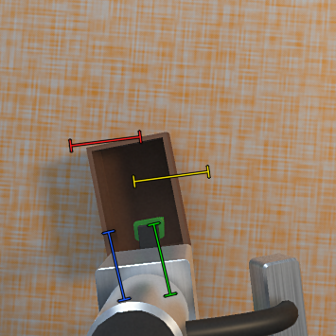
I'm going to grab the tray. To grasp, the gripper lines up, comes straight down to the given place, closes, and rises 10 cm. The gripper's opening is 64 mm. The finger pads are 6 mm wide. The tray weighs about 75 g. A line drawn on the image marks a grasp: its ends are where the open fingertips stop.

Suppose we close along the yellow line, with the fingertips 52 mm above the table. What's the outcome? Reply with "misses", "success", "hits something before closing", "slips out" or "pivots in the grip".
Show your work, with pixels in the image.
Open fingertips: (134, 181) and (208, 171)
Way in: clear.
Between the pads: nothing. They close 4 mm short of it.
Answer: misses
